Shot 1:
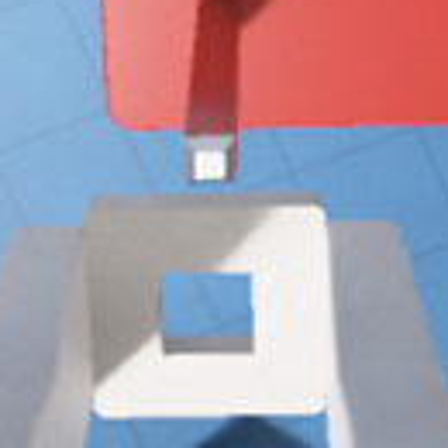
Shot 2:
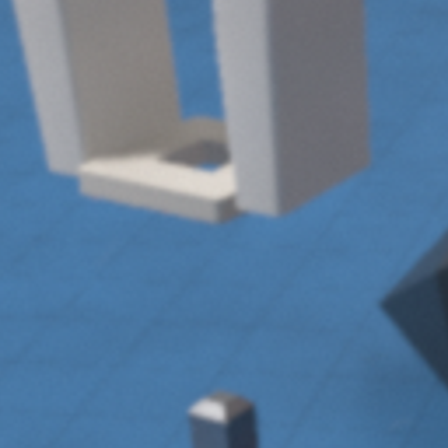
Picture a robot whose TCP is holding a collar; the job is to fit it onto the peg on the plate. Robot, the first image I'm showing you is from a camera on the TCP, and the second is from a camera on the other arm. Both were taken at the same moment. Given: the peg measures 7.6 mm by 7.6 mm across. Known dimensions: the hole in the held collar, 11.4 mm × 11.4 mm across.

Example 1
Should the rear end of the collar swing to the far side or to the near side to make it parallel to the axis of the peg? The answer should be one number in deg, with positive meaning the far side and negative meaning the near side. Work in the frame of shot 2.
0

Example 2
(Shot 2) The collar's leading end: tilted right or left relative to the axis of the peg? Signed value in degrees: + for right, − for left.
0
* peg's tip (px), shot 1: x=209, y=165
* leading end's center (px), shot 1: x=207, y=295
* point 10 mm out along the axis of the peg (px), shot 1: x=207, y=199
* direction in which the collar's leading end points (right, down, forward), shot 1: [0.01, -0.30, 0.95]
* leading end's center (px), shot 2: x=209, y=180
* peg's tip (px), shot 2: x=220, y=397
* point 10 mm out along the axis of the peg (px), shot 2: x=215, y=340
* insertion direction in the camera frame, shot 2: [0.04, 0.93, 0.38]
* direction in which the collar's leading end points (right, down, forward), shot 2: [0.03, 0.92, 0.38]
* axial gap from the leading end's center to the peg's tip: 36.6 mm
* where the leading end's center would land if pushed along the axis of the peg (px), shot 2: x=230, y=395
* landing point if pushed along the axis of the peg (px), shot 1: x=215, y=157

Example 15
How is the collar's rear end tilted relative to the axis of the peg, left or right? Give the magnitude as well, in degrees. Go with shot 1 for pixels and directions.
right, 1°
